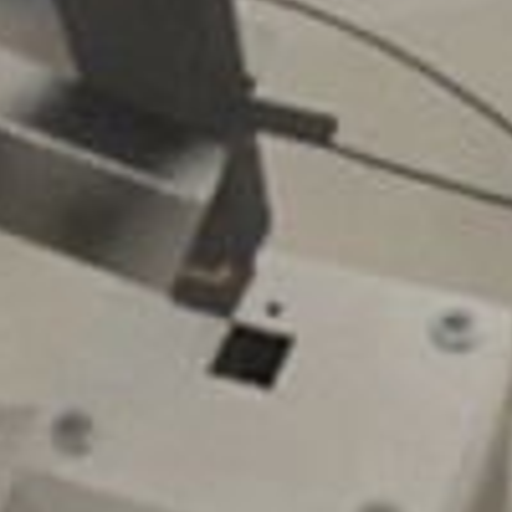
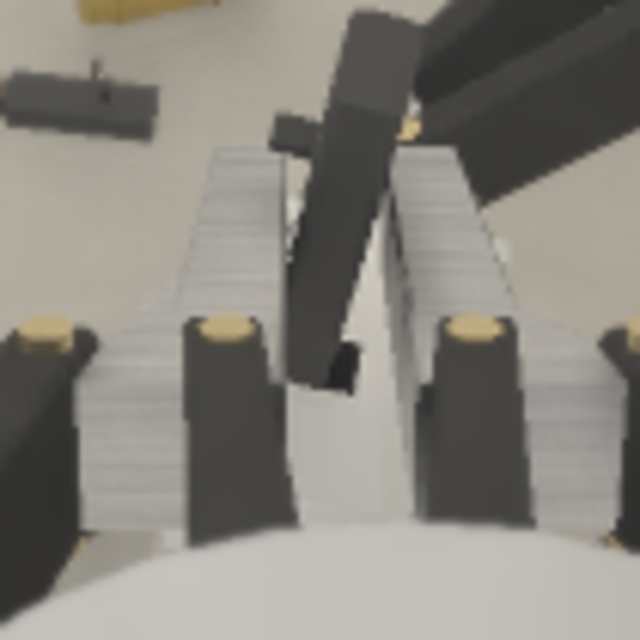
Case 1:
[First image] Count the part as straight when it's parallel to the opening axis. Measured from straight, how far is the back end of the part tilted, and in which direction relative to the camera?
2°, toward the camera

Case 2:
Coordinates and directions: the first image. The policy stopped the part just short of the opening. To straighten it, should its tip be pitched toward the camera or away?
Its tip should be pitched toward the camera.

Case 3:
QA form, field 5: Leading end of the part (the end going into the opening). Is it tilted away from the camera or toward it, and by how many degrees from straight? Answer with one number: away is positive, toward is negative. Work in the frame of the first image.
2°

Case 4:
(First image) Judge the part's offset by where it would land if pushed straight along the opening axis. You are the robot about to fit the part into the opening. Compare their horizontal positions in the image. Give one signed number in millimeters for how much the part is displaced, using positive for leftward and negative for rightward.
+2.7 mm

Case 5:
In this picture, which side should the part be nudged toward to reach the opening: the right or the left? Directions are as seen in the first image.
It should be nudged toward the right.

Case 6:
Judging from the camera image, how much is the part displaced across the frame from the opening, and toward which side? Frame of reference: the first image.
2.7 mm toward the left

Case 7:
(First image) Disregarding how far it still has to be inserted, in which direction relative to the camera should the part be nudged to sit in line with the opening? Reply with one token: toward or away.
toward

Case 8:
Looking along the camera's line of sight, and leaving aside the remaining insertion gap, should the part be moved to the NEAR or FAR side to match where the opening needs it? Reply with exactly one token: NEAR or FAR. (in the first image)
NEAR

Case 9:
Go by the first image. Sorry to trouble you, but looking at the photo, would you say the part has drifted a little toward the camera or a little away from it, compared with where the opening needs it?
away

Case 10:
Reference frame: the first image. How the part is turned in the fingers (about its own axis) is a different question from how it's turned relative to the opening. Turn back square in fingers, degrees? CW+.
-11°

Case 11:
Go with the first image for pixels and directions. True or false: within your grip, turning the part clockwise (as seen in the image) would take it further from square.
True

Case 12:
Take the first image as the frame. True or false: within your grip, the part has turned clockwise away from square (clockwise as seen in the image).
True
